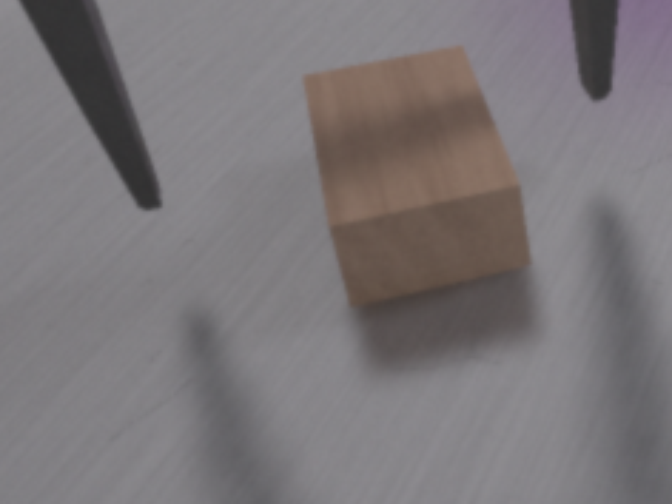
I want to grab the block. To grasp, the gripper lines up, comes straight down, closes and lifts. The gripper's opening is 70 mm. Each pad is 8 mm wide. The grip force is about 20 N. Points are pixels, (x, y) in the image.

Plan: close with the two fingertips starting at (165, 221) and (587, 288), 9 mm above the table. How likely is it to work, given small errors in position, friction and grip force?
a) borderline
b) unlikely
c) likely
b
